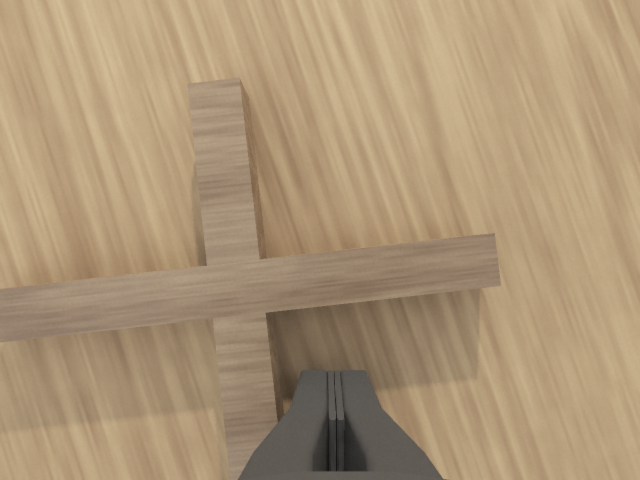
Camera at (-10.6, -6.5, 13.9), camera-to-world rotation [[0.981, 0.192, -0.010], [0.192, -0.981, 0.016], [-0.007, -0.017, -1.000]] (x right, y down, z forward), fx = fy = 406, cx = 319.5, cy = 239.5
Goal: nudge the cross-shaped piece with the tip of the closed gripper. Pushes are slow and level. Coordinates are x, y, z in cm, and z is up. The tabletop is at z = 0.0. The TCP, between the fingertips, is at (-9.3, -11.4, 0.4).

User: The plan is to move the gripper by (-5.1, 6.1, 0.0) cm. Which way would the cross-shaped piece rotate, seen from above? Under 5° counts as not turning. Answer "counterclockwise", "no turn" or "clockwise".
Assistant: counterclockwise
